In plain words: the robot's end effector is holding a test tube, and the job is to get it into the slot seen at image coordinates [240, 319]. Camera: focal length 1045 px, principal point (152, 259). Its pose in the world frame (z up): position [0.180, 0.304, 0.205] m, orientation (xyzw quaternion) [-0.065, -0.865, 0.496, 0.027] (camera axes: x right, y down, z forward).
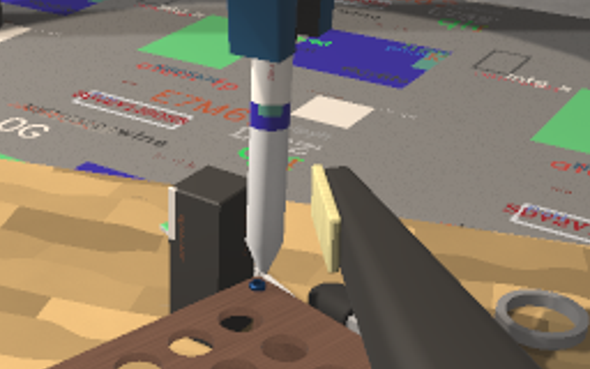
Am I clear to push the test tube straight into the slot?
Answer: No. Tilt the test tube's tail end 6° nearer to the camera, pivoting on its lower end. Shift the test tube 6.1 mm to the left and 15.9 mm nearer to the camera. Then push it straight in.
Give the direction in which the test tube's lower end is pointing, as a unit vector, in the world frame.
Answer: [0.03, 0.10, -0.99]
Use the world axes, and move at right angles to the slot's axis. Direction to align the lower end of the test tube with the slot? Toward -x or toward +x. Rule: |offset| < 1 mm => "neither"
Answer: +x
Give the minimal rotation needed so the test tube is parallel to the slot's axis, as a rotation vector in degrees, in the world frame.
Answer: [-6, 2, 0]
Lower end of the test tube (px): (263, 271)
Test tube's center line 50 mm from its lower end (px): (270, 105)
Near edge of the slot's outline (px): (239, 332)
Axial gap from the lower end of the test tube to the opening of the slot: 6.6 mm
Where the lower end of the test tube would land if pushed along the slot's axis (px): (262, 290)
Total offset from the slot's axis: 17.1 mm
